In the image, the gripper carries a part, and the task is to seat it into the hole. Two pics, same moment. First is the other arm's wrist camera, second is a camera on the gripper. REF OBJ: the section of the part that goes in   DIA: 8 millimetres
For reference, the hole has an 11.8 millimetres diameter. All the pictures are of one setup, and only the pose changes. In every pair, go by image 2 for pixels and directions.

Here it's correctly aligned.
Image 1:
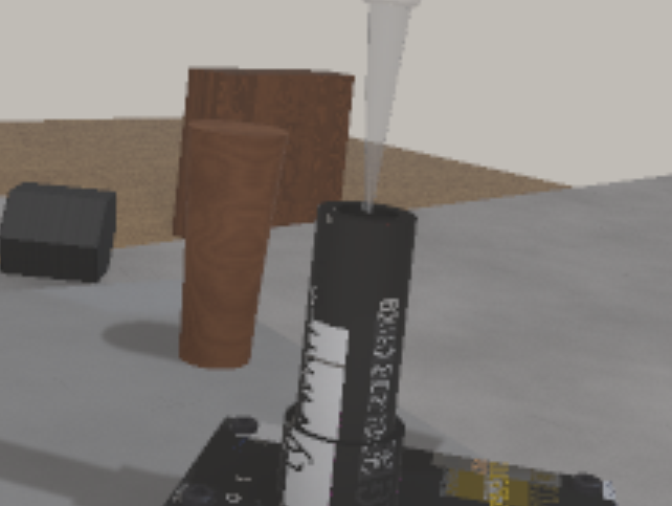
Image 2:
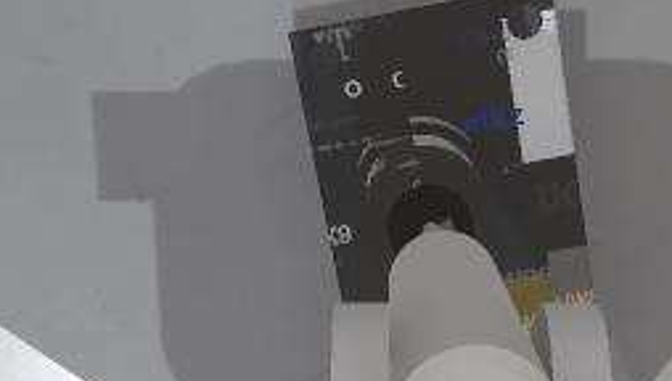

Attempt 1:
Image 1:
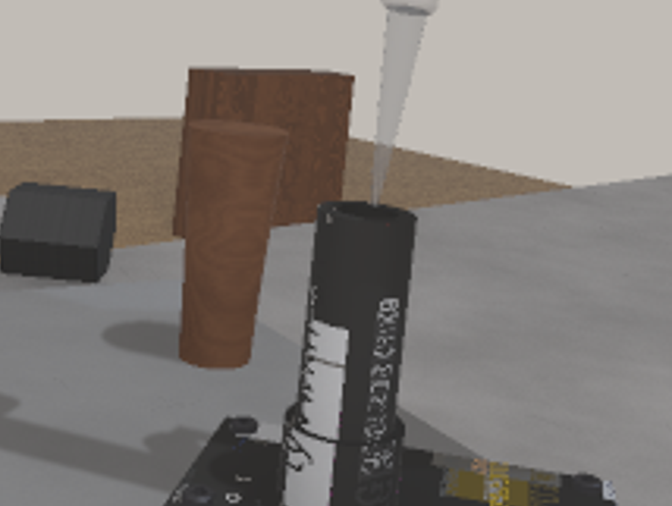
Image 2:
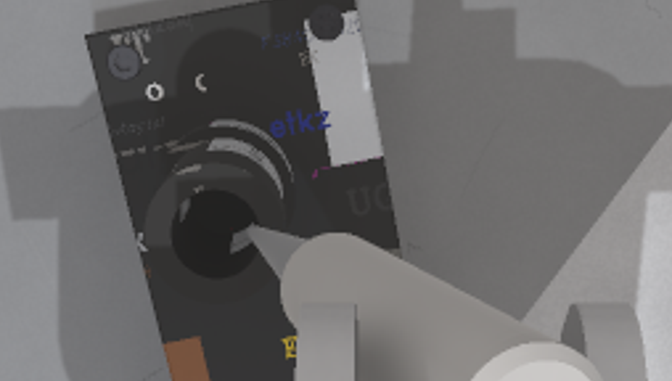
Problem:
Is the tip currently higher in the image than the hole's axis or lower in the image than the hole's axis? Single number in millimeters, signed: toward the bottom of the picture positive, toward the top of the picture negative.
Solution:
0
